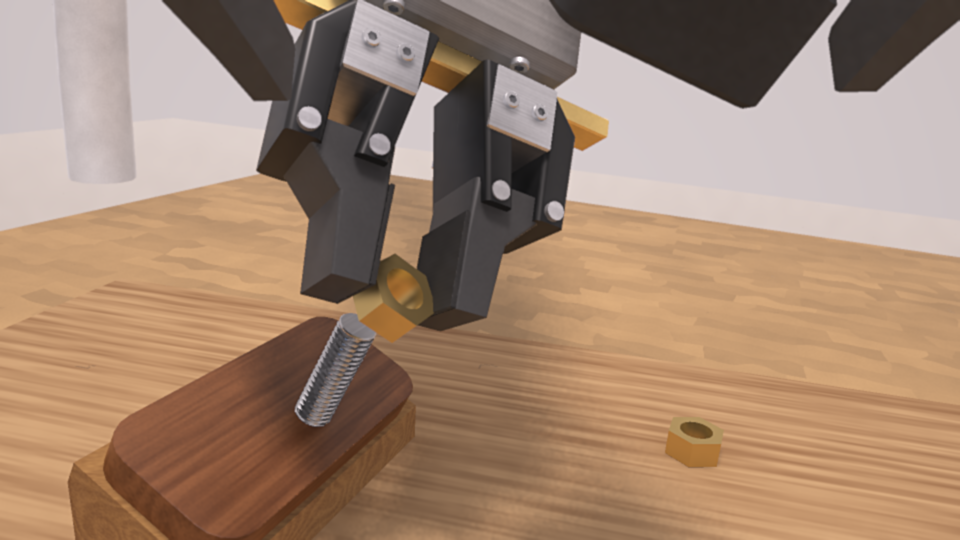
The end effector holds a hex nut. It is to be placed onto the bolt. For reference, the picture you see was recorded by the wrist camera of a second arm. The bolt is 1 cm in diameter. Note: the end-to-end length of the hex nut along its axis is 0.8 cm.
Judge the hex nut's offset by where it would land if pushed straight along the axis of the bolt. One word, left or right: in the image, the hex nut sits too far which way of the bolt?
right

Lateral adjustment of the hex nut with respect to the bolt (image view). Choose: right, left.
Left

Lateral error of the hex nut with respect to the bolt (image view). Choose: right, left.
Right

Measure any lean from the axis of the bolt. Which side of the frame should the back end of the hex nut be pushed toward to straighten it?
Left

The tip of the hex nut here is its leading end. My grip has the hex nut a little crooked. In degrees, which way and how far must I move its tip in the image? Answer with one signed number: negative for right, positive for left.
-19°

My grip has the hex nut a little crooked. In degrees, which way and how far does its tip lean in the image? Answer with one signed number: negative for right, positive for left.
19°

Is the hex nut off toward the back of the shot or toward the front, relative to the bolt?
Toward the front

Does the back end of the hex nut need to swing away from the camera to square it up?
Yes

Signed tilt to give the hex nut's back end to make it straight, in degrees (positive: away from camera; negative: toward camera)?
+9°
